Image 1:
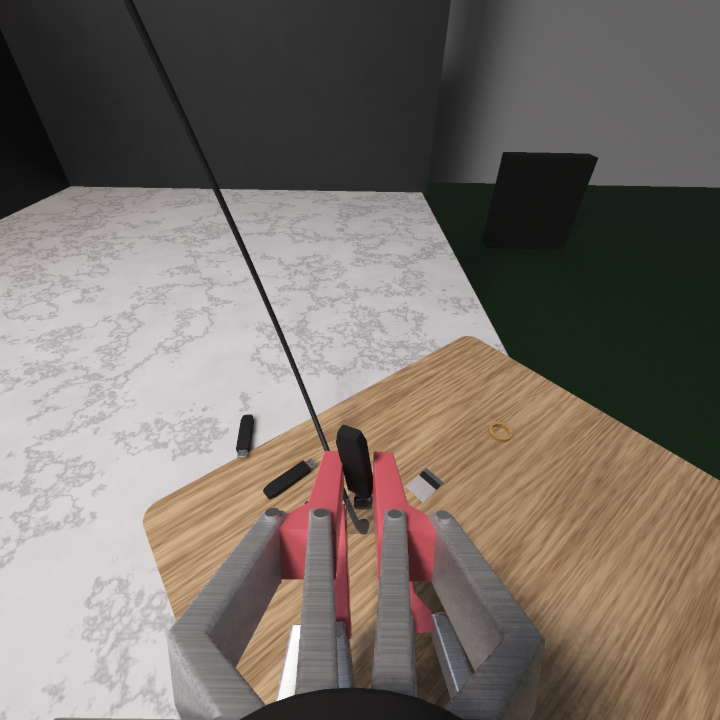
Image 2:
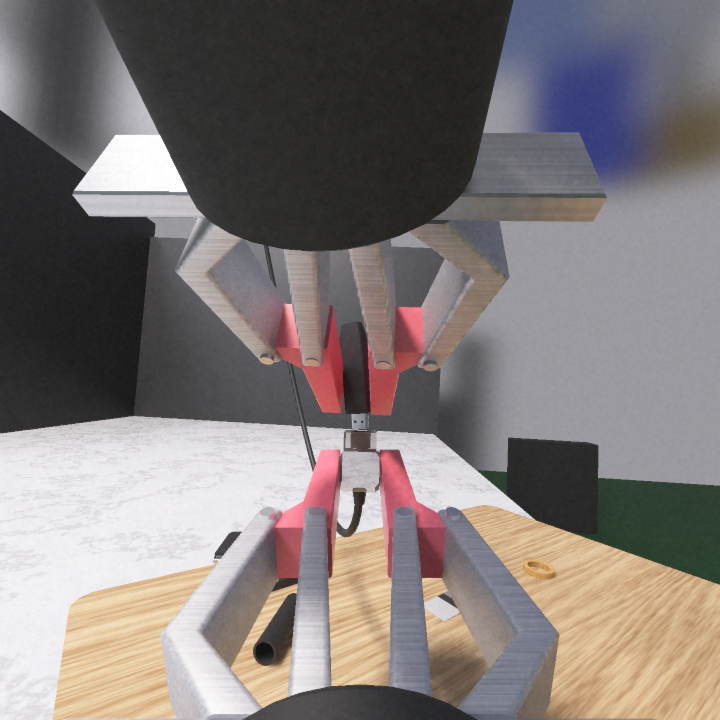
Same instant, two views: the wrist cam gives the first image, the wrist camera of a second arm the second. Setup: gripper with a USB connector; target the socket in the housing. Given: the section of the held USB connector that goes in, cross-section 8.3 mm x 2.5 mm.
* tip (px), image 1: [363, 497]
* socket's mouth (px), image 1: [363, 498]
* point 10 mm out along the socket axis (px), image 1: [363, 486]
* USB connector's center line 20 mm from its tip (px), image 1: [357, 472]
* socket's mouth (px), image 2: [360, 431]
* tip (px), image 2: [360, 429]
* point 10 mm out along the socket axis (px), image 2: [361, 408]
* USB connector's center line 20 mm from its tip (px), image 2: [356, 383]
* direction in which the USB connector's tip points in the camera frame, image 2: [0.09, 0.99, -0.08]
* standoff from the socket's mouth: 1.0 mm
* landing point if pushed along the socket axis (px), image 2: [360, 431]
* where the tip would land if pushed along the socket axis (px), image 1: [363, 498]
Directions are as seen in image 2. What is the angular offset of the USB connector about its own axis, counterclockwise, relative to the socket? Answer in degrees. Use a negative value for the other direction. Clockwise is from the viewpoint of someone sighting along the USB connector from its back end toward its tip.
-27
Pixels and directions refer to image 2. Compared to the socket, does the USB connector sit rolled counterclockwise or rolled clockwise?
clockwise
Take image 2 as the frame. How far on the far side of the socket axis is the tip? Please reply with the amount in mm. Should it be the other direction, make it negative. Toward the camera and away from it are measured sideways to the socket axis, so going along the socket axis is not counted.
0.1
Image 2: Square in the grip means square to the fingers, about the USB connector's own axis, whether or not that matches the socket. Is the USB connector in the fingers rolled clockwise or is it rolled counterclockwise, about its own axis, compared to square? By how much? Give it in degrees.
27° clockwise
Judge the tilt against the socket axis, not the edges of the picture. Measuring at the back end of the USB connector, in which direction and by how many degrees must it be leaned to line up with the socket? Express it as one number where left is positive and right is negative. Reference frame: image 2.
-6°
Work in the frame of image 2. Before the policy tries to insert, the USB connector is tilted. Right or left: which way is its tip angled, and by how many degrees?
Right, 6 degrees
